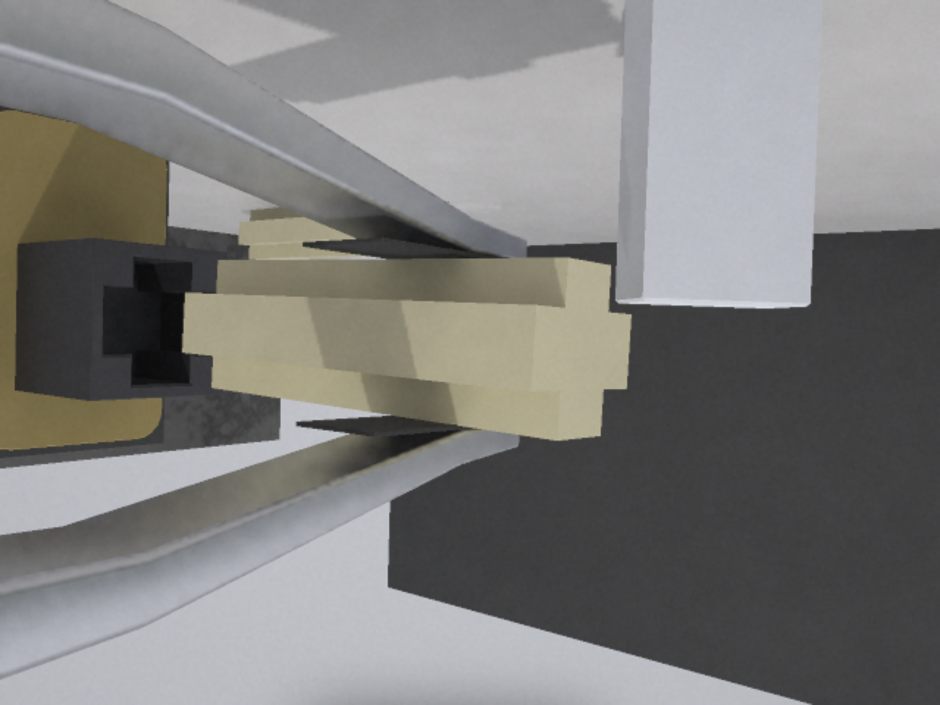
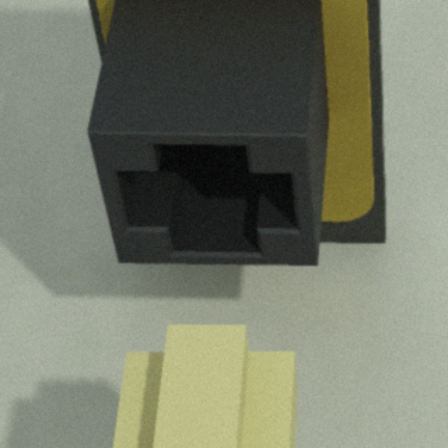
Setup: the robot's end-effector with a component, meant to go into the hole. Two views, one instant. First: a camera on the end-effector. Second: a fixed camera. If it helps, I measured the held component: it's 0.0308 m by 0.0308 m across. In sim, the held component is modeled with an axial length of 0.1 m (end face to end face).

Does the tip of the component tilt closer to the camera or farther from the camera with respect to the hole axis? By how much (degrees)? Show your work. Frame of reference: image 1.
Tip at (239, 325)
50 mm back along its center line: (381, 335)
If it were straight, that would be at (386, 330)
The difference has a component of 4.8 px closer to the camera
At about 3.28 px/mm, that's 4.8 / 3.28 = 1.5 mm
Its rear end leans asin(1.5 / 50) = 2° that way, so its tip points farther from the camera
So: 2° farther

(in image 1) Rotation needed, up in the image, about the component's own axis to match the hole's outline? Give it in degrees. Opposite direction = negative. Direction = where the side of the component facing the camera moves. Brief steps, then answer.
Across its tip, its midline runs from (235, 387) to (242, 263)
Matched to the hole, that would run from (236, 387) to (241, 262)
So it's rolled about 1° up in the image
So: -1

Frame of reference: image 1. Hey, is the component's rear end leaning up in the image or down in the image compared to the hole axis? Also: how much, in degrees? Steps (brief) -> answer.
Tip at (239, 325)
50 mm back along its center line: (381, 335)
If it were straight, that would be at (386, 330)
The difference has a component of 5.6 px down in the image
At about 4.73 px/mm, that's 5.6 / 4.73 = 1.2 mm
Its rear end leans asin(1.2 / 50) = 1° that way, so its tip points up in the image
So: 1° down

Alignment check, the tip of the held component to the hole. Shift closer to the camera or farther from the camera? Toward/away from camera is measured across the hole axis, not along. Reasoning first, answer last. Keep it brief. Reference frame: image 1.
Image 1: tip at (239, 325), hole at (164, 321)
Image 2: tip at (213, 373), hole at (208, 203)
Let g be the gap along the axis, d the offset away from image 1's camera, and s the offset downward in image 1
s ≈ 0.3 mm
In image 1 it looks 17.4 mm out along the axis: 0.54 g + 0.84 d = 17.4
In image 2 it looks 31.3 mm out along the axis: 0.79 g + 0.11 d - 0.61 s = 31.3
Solving: g = 40.6 mm, d = -5.4 mm
So: Farther
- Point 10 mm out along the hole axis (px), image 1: (185, 322)
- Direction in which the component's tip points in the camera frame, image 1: [-0.77, -0.06, 0.64]
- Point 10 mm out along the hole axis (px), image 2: (202, 242)
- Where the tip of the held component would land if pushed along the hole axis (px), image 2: (235, 202)
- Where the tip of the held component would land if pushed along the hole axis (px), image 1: (146, 322)

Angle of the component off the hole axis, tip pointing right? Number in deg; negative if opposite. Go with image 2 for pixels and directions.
-1

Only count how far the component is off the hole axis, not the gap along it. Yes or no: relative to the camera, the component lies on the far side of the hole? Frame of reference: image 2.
No

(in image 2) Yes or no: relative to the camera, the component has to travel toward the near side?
No
